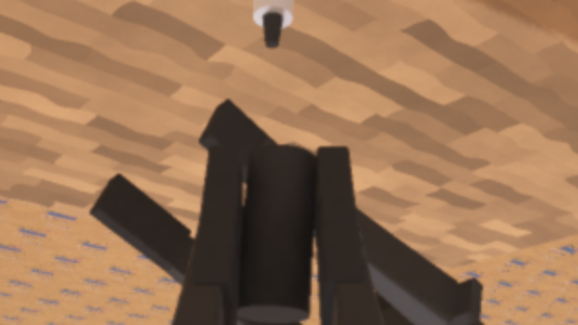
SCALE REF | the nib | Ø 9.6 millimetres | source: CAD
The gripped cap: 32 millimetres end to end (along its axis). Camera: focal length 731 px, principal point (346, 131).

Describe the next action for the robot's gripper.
Swing the gripped cap's back end 2° right, pivoting on its leading end. Shift the gripped cap 3 mm left and 2 mm closer to the camera. Then push it straight on.

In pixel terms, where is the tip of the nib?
(271, 45)

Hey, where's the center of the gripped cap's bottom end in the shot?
(283, 158)

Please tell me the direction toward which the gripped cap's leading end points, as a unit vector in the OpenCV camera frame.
[0.03, -0.89, 0.45]

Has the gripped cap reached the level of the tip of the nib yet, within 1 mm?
no

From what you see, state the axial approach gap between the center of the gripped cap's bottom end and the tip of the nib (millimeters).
26 mm

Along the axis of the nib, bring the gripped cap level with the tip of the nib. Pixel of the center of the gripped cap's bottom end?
(286, 49)

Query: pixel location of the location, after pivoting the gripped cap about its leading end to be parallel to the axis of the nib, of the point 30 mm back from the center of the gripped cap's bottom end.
(279, 306)
